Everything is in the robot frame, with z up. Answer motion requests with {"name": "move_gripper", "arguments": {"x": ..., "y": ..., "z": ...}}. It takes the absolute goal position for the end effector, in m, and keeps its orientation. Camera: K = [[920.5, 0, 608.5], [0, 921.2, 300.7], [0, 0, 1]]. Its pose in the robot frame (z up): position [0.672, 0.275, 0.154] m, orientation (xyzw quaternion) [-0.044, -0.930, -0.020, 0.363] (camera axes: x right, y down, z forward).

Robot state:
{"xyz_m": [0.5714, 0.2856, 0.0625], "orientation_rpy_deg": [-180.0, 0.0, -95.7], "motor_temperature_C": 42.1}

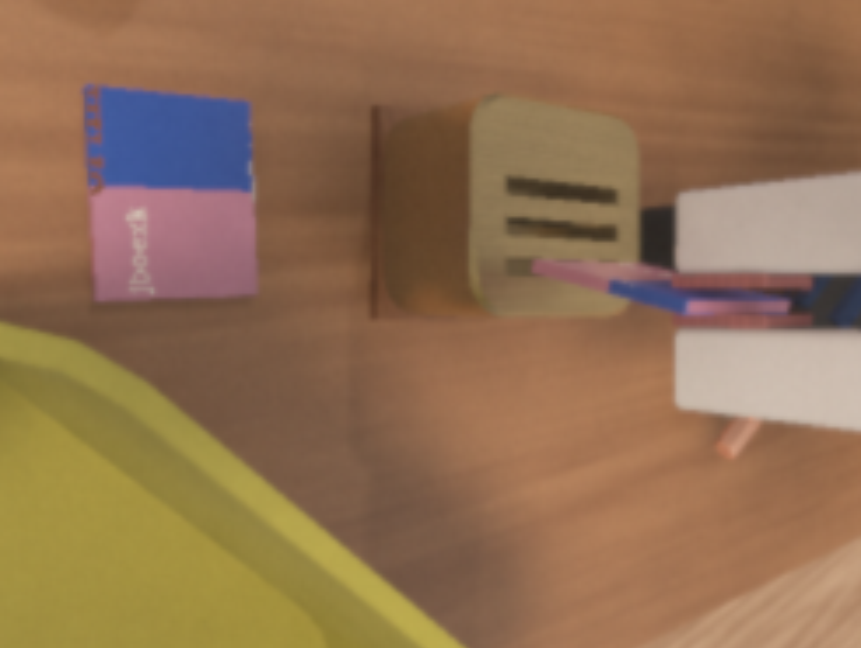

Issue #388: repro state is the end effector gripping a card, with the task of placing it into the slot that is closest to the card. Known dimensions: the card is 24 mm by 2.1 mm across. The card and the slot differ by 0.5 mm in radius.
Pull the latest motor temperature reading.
42.1 C
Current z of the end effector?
0.0625
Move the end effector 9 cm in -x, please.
{"name": "move_gripper", "arguments": {"x": 0.4814, "y": 0.2856, "z": 0.0625}}
